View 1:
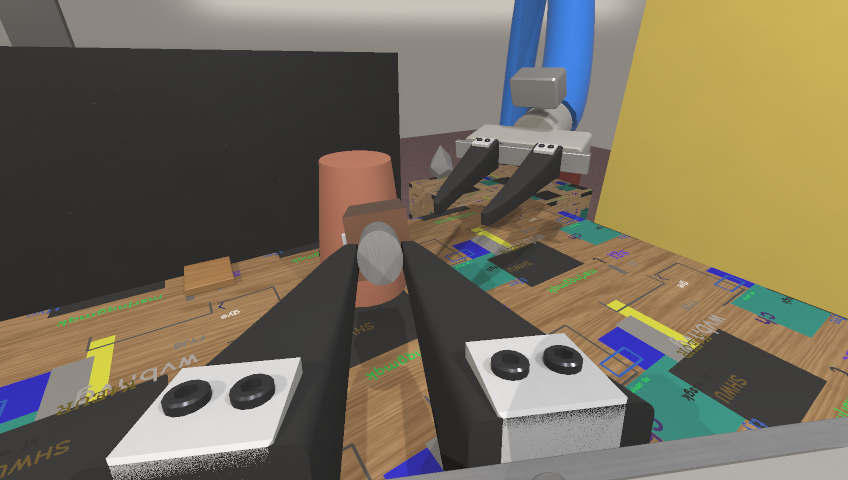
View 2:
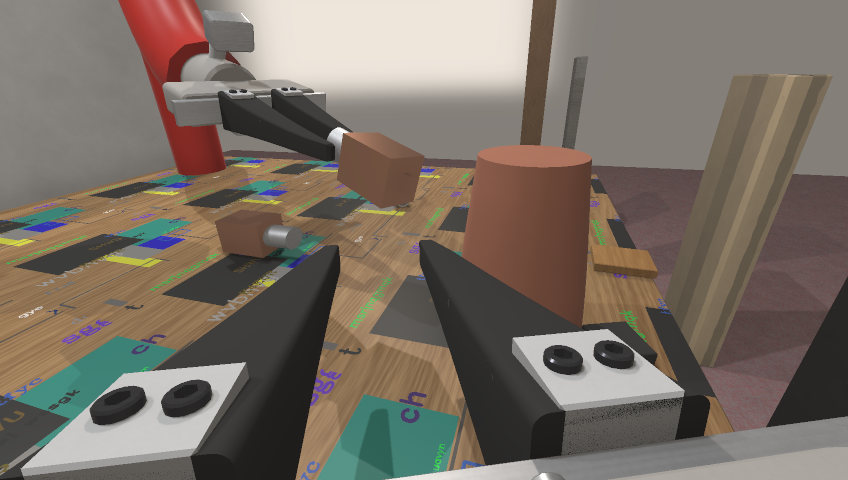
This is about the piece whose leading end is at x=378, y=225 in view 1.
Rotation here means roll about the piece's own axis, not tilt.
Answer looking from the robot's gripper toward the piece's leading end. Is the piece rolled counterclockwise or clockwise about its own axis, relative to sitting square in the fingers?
counterclockwise

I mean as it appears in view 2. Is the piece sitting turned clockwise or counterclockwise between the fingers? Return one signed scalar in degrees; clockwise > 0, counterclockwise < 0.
6.5
